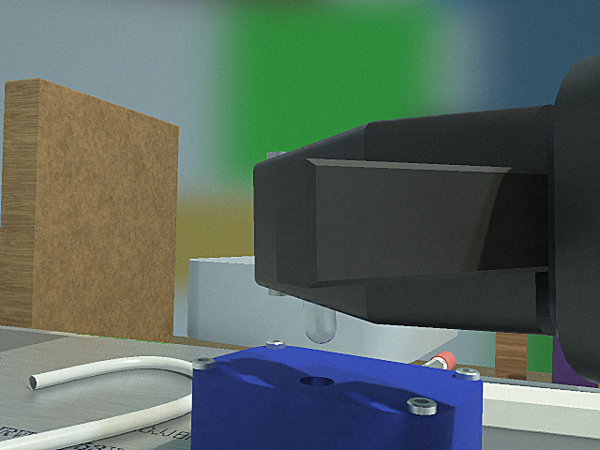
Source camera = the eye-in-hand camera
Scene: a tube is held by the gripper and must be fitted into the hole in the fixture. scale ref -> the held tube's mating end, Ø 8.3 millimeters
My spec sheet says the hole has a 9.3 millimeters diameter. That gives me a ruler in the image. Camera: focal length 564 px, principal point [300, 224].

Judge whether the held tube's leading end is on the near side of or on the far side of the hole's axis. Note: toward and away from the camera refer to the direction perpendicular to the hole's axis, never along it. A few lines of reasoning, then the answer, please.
Tip at [322, 343], hole at [316, 381]
Gap along the axis ≈ 10.6 mm
Pushed straight in, it lands at [321, 384]
Its miss has a component of 2.9 px to the near side
Scale that way ≈ 1.01 px/mm
Offset = 2.9 / 1.01 = 2.9 mm
So: Near side
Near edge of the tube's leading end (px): [322, 344]
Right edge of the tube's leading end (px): [329, 342]
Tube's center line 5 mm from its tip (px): [320, 323]
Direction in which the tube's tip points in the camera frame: [0.08, 1.00, -0.02]
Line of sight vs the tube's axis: 79 deg
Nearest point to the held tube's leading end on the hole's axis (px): [318, 340]
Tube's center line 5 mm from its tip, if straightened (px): [322, 323]
